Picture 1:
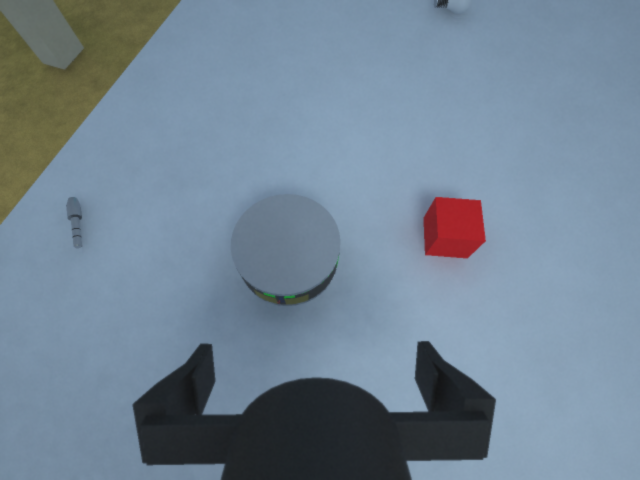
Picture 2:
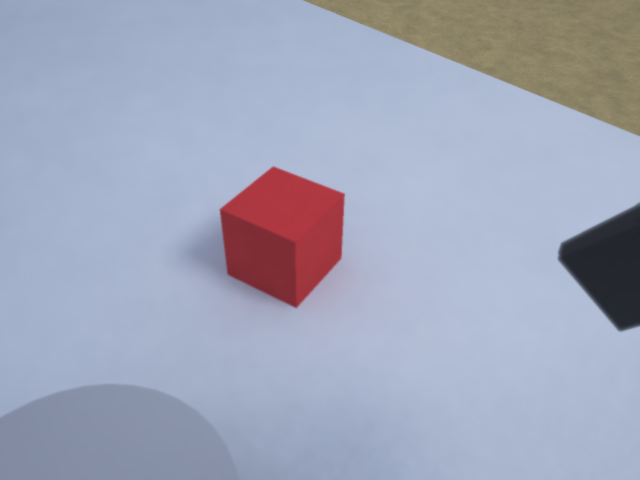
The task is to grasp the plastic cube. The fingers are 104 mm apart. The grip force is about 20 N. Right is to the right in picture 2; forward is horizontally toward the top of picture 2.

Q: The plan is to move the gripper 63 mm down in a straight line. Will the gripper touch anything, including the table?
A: No
